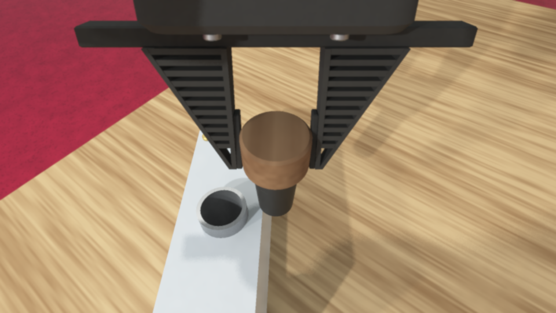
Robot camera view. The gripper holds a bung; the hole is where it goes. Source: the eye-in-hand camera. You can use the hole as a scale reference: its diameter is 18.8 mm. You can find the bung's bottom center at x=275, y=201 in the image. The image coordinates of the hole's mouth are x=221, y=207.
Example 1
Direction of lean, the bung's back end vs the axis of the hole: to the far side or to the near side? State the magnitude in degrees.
Near side, 3 degrees
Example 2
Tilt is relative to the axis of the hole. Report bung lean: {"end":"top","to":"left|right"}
{"end":"top","to":"right"}
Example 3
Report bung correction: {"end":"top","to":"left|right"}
{"end":"top","to":"left"}
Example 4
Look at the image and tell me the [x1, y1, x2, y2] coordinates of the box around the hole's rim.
[200, 190, 242, 226]
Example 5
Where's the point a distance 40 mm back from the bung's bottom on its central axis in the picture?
x=275, y=142
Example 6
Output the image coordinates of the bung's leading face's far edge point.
x=272, y=187
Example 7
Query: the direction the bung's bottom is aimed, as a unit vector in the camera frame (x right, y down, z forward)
[0.00, 0.61, 0.79]
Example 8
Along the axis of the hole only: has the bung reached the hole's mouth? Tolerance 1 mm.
Yes
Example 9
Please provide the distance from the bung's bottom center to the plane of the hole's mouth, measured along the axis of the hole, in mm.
0.7 mm
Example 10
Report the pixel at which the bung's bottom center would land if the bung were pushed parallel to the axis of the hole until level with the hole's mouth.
x=275, y=202
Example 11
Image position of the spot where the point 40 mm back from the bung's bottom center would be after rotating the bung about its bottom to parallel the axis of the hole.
x=269, y=138
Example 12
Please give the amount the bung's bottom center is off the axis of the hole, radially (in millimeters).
24.4 mm
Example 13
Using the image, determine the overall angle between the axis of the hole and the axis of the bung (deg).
4 degrees
